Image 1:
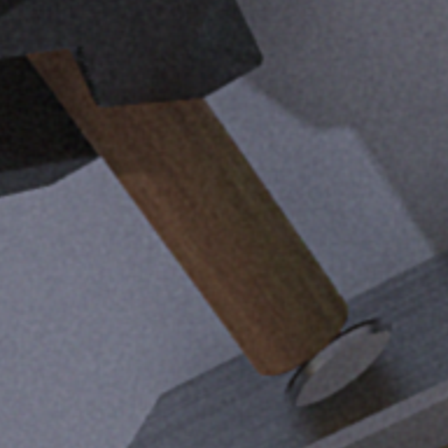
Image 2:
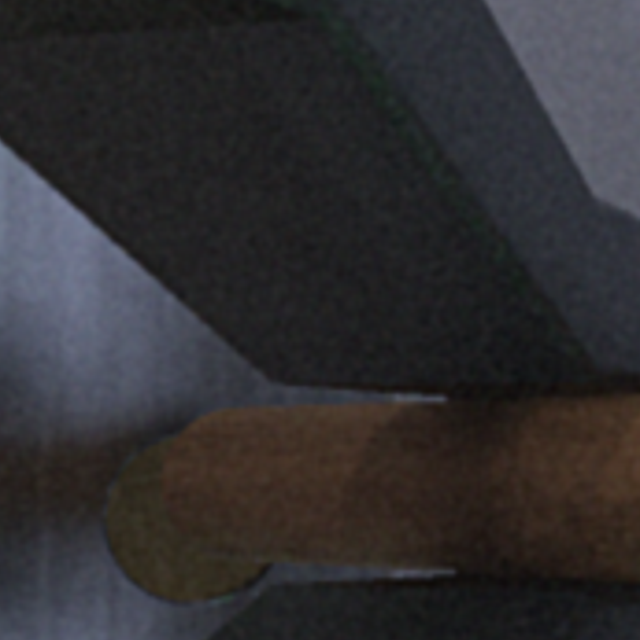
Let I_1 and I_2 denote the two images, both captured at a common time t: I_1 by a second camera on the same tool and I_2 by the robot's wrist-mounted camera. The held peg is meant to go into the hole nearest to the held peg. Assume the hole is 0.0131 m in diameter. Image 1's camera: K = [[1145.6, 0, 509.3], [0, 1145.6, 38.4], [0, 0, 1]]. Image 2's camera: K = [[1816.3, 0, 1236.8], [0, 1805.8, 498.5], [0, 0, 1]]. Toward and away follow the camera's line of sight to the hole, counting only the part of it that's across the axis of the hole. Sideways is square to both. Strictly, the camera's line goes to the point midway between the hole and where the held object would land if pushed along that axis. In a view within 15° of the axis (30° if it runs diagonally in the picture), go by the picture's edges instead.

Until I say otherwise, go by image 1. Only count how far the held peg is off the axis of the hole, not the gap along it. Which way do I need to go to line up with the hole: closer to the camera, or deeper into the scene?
Closer to the camera.
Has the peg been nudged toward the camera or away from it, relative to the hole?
Away from it
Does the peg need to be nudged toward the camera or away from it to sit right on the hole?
Toward it
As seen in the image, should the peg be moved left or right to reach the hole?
Right
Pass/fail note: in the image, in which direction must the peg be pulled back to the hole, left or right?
Right
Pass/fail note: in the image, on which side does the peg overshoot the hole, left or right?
Left
